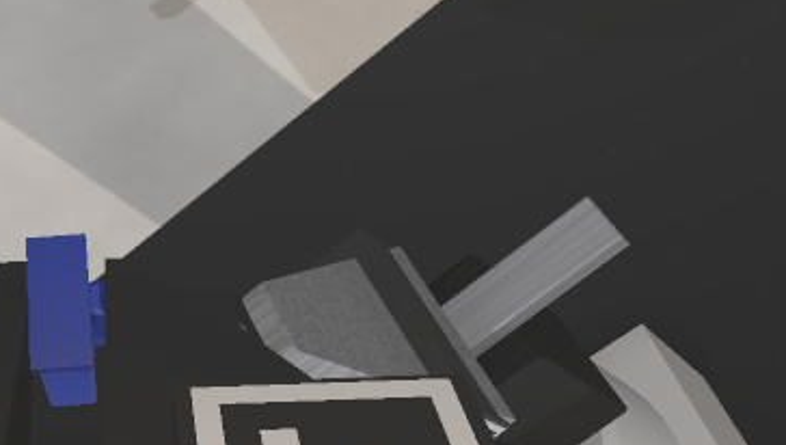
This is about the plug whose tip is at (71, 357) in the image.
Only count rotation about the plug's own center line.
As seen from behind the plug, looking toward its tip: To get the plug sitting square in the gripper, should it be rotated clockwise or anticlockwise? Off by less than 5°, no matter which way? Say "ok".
ok
